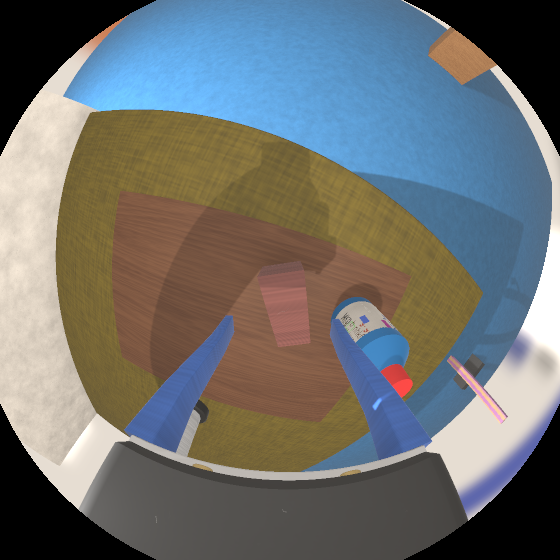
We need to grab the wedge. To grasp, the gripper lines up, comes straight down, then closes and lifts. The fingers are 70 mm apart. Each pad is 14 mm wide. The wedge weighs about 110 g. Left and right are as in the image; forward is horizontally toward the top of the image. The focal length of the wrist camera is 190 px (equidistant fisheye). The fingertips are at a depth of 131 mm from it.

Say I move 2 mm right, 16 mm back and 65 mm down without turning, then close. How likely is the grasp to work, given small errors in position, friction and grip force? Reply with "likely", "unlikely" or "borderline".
unlikely

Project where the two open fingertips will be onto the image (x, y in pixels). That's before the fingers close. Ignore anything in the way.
(251, 307) and (317, 309)
